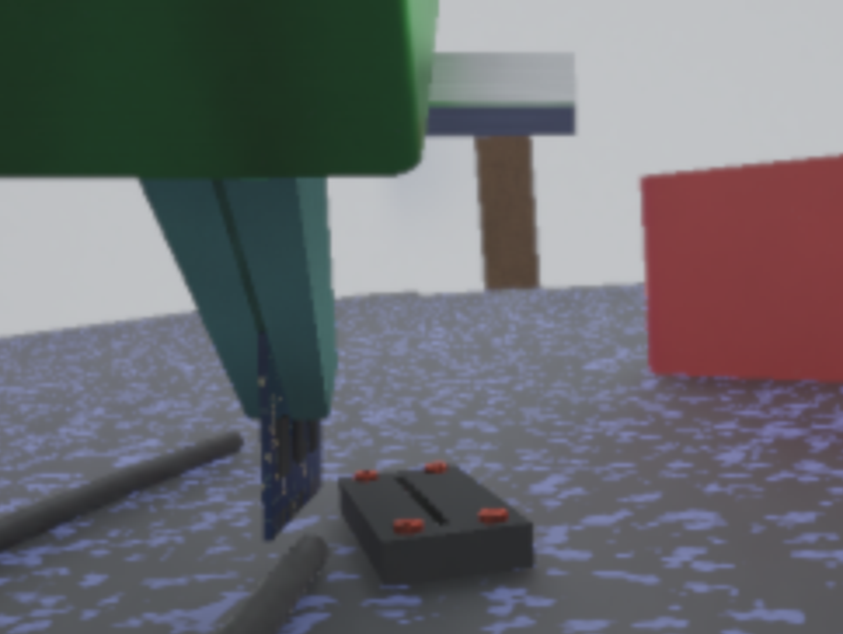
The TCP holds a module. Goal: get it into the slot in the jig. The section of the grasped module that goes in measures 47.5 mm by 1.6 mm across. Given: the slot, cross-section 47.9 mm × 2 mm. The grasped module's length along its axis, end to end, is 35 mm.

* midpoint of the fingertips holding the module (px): (294,395)
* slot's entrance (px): (419,498)
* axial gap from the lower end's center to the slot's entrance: 0.6 mm
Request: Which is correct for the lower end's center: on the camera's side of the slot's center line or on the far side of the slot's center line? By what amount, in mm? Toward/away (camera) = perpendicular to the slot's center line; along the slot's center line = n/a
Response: Can't tell exactly from this view: probably between 9.0 mm to the camera's side and 4.0 mm to the far side. I'd look again from closer, or from another side.
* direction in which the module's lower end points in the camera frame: [0.00, 0.99, 0.11]
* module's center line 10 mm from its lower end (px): (294,459)
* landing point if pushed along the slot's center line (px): (296,514)
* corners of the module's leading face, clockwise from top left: (314,488), (322,488), (273,541), (263,541)
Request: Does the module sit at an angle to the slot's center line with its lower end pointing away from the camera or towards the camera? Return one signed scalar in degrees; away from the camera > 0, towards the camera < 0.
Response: 0
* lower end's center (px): (296,512)
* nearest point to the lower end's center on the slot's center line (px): (419,495)
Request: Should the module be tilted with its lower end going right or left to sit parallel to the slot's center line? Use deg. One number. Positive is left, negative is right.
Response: -3
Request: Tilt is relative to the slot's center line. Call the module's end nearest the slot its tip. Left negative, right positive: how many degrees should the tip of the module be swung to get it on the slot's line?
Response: 3°
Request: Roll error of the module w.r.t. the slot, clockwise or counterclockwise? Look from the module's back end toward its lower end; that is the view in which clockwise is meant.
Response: clockwise
